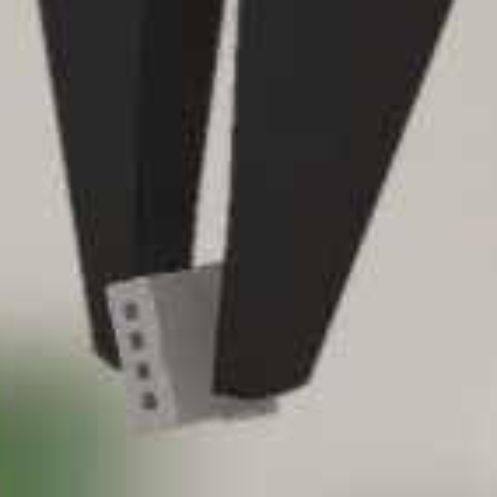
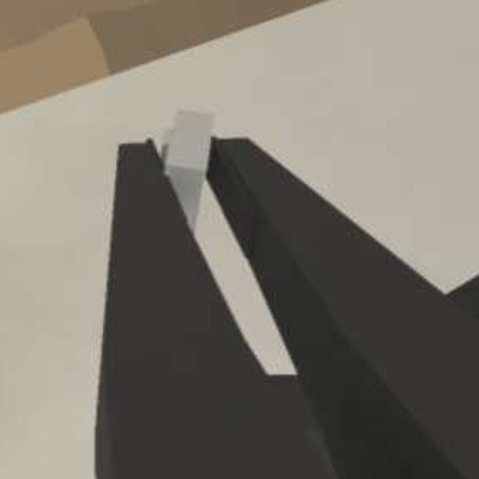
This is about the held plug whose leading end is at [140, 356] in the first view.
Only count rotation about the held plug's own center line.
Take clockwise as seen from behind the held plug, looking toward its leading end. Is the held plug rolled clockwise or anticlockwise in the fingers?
clockwise

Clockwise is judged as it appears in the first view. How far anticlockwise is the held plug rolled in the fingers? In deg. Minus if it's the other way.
20

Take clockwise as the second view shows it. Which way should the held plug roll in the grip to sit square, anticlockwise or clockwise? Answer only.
anticlockwise

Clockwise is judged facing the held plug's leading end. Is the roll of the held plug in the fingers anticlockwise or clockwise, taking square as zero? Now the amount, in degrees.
anticlockwise, 20°
